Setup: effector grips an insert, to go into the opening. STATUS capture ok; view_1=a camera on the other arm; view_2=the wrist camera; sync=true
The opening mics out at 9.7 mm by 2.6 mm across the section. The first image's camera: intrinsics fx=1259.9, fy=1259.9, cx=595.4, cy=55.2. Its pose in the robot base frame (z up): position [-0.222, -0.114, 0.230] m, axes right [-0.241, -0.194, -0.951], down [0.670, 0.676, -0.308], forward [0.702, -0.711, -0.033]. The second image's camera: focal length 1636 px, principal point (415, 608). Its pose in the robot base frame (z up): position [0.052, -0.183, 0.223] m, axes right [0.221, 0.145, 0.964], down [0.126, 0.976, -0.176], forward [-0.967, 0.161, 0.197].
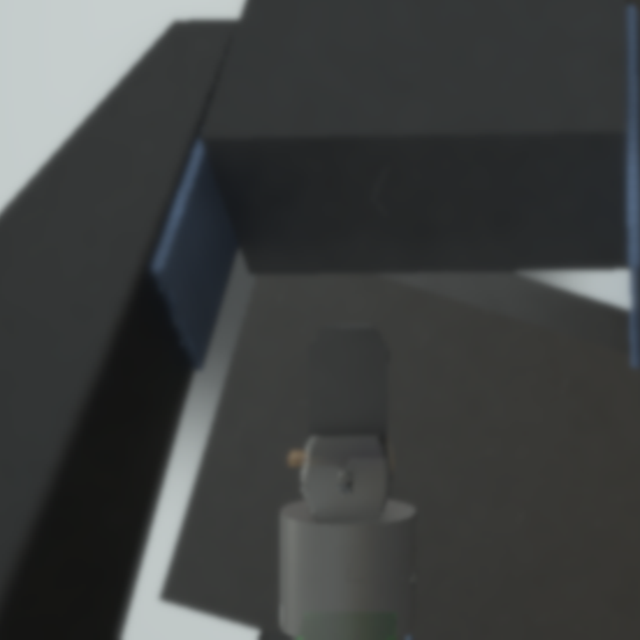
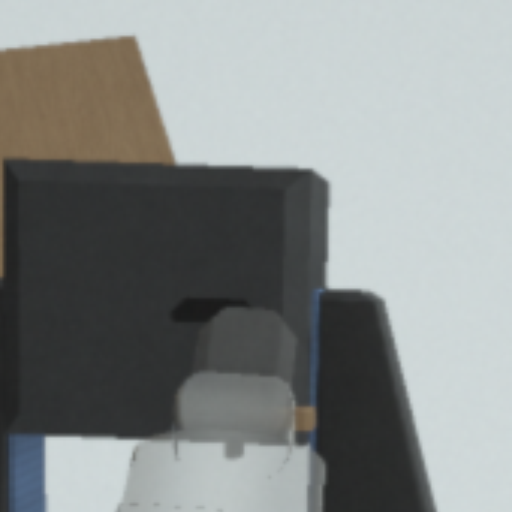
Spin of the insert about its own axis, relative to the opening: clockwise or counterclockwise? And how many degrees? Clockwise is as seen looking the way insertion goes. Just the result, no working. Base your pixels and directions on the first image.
4° clockwise
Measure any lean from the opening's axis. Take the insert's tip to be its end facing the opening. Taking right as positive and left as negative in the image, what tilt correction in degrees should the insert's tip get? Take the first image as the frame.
-14°
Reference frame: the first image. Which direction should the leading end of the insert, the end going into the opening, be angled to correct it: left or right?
left
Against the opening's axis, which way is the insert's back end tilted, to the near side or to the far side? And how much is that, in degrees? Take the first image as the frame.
28° to the near side
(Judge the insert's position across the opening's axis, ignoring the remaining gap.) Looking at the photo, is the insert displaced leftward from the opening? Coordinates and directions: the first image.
Yes
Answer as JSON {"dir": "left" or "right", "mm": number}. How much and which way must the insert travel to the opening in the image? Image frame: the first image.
{"dir": "right", "mm": 7.5}
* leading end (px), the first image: (348, 325)
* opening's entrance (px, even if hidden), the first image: (385, 169)
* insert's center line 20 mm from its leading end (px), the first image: (348, 488)
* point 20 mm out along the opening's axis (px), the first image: (413, 293)
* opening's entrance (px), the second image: (214, 310)
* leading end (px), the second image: (250, 313)
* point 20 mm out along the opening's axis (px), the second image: (176, 308)
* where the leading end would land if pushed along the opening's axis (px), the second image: (287, 315)
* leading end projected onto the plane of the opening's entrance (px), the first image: (304, 171)
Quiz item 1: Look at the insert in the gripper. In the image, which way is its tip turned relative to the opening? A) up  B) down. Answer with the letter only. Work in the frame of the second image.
A
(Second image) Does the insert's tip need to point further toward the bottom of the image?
Yes
